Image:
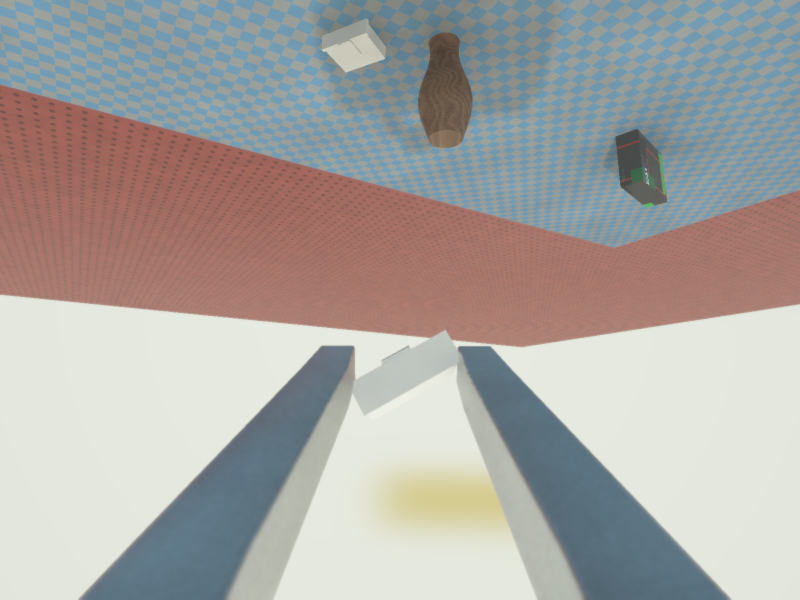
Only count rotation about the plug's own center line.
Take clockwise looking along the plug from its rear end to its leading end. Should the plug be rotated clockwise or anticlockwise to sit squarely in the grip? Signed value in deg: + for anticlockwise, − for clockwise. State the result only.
-29.6
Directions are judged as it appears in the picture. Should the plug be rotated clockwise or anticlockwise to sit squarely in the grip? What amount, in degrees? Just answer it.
29.6° clockwise
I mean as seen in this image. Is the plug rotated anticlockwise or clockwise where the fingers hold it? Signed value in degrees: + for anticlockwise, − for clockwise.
29.6
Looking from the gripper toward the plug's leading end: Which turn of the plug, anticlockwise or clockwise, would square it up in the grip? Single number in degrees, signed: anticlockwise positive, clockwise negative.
-29.6
